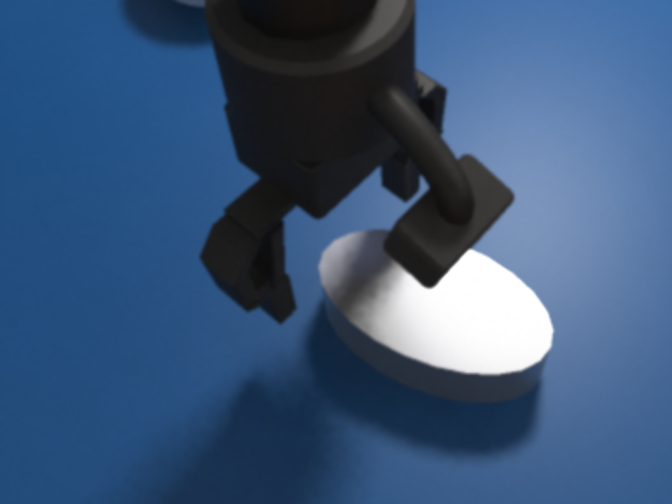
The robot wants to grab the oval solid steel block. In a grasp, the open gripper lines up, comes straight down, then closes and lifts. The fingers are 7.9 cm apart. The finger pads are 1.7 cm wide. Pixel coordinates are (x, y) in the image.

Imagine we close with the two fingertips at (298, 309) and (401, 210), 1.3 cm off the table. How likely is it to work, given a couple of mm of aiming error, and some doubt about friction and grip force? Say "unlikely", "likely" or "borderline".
unlikely
